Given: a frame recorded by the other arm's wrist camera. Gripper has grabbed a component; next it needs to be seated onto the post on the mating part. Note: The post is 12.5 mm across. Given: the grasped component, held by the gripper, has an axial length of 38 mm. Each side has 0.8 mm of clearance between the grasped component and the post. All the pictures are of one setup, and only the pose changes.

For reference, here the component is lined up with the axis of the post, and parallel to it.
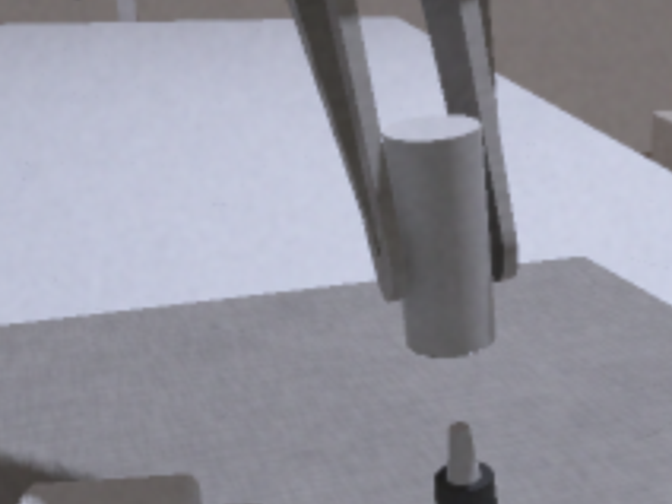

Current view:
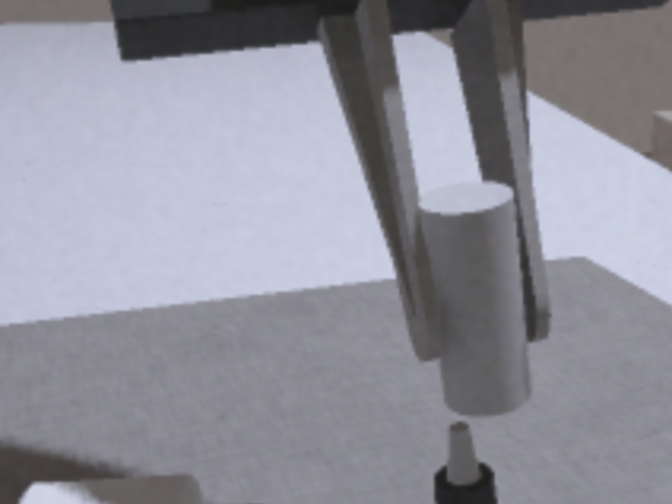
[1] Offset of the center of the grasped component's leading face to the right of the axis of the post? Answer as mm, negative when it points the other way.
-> 5.7
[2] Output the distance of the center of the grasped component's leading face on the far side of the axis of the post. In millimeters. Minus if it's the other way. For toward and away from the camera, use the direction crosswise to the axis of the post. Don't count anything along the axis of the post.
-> 0.5
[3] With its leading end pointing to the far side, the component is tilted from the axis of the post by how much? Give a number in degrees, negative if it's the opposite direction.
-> 1
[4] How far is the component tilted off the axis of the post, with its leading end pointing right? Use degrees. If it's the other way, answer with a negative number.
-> 2
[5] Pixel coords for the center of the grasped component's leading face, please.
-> (488,396)
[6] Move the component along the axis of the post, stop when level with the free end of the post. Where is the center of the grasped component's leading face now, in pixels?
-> (490,422)

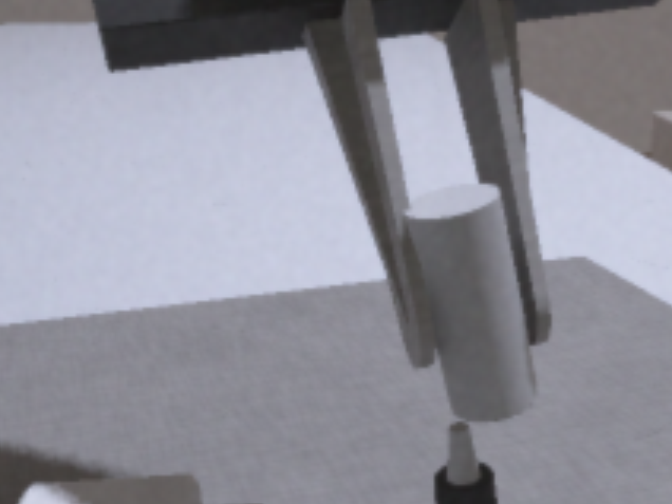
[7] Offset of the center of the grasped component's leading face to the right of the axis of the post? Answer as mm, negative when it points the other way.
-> 6.8
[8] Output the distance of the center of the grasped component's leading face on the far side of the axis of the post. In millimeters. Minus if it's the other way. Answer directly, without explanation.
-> -2.8
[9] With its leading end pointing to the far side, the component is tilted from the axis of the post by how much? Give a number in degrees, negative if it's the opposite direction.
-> 0
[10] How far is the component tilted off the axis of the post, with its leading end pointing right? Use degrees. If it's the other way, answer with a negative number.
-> 7
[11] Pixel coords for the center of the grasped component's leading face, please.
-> (494,400)
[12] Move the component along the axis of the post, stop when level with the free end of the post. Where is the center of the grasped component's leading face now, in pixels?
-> (497,431)

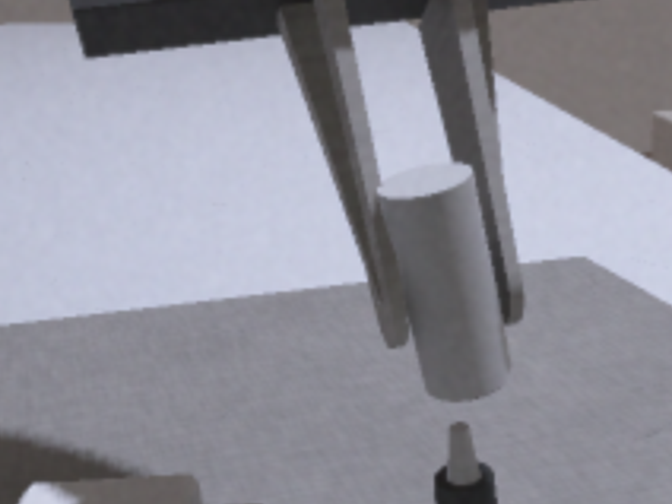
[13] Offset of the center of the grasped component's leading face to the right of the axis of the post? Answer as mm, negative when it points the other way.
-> 2.6
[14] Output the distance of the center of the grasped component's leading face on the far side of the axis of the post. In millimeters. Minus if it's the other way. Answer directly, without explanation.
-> -0.6
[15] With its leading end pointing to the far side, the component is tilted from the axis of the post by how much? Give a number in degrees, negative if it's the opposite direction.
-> 1
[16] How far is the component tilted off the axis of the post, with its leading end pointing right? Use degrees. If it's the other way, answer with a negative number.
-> 7
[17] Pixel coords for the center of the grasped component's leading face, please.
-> (469,379)
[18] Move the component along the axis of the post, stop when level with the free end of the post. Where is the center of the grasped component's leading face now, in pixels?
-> (473,427)

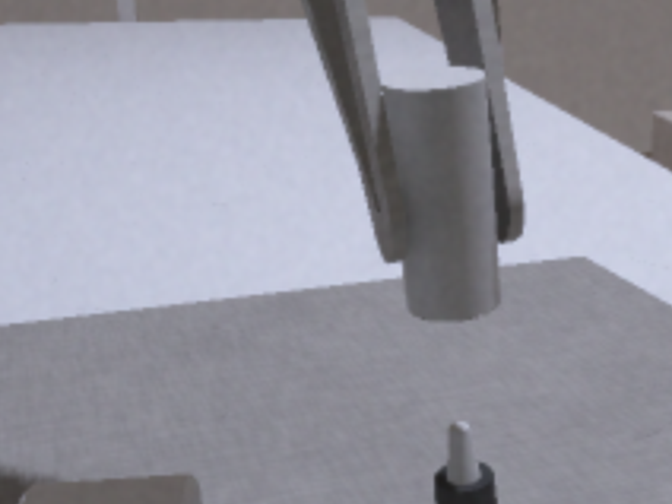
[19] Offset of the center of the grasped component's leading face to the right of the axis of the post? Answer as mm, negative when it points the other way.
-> 1.0
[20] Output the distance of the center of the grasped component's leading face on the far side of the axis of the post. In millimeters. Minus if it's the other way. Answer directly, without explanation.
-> -5.8
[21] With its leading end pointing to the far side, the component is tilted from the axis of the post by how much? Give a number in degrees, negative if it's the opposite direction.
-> 0
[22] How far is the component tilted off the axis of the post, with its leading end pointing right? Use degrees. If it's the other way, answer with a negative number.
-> 0
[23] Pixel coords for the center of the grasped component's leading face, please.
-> (453,303)
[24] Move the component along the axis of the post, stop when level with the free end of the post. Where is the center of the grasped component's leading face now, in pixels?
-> (466,441)
